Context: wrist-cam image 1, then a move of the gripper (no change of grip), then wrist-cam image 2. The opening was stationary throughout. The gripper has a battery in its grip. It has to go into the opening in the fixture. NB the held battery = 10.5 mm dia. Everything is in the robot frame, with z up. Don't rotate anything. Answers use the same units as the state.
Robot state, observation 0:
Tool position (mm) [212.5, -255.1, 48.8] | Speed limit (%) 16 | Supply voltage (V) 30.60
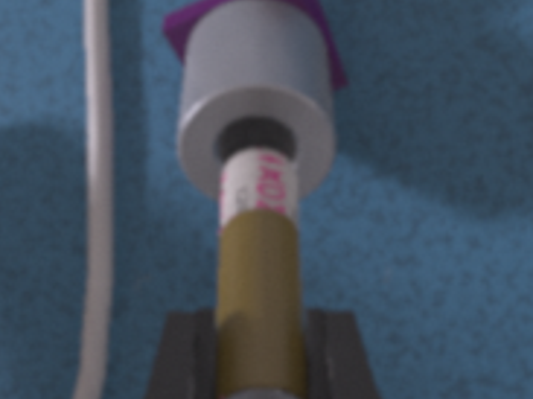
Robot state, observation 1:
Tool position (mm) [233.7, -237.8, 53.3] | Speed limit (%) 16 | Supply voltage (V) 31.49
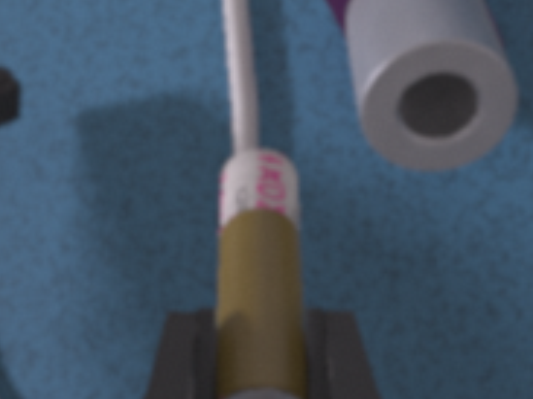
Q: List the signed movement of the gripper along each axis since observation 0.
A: [21.2, 17.3, 4.5]

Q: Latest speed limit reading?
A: 16%
